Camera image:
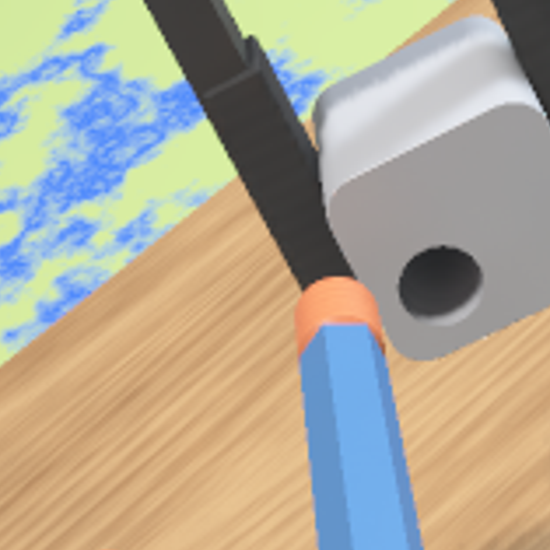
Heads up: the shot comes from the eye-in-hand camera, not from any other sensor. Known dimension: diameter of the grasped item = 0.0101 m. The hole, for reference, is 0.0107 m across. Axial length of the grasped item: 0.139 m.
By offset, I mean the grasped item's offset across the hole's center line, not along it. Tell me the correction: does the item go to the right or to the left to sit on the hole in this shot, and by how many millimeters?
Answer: To the right, 13.2 millimeters
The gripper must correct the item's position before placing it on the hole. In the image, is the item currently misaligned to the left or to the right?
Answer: To the left
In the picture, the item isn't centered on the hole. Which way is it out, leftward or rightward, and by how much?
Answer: Leftward, 13.2 mm
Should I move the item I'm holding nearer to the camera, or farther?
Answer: I should move it farther.
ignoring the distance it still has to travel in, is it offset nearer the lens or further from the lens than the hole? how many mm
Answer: nearer the lens, 3.4 mm
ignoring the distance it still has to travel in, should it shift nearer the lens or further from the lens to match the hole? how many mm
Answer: further from the lens, 3.4 mm
